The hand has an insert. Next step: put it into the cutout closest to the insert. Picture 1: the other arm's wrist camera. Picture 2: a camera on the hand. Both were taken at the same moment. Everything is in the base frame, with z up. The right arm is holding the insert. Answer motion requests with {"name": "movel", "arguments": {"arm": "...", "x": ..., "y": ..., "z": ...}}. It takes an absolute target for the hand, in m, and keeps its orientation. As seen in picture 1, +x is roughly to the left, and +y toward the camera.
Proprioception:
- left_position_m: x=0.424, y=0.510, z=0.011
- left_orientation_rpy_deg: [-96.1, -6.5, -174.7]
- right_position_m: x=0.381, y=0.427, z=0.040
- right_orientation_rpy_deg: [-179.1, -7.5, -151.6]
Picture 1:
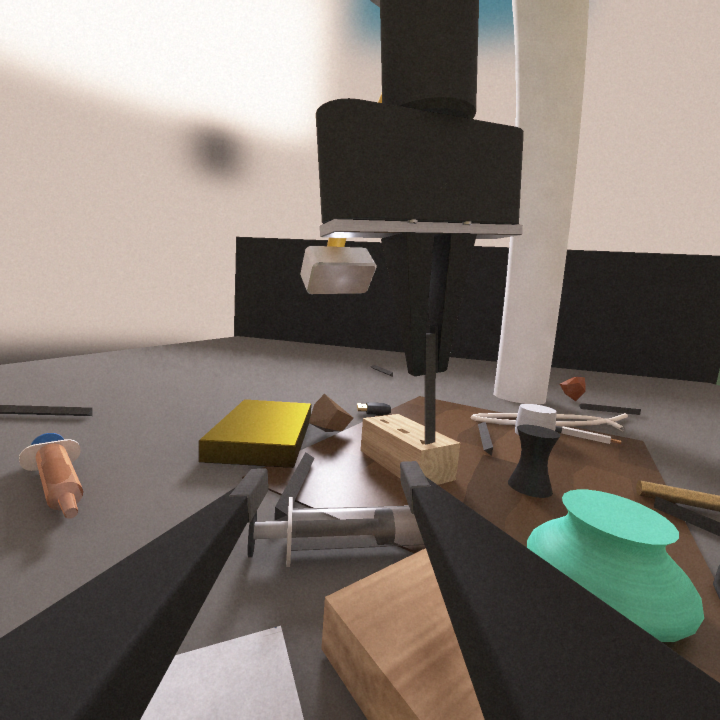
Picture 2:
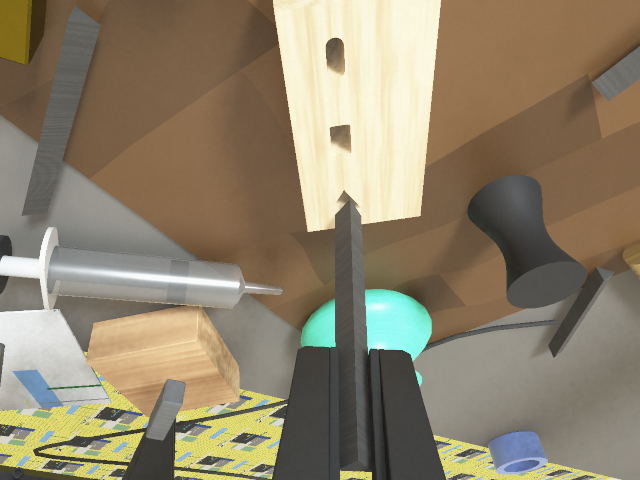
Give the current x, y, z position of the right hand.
x=0.381, y=0.427, z=0.040

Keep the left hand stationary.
{"name": "movel", "arguments": {"arm": "left", "x": 0.424, "y": 0.510, "z": 0.011}}
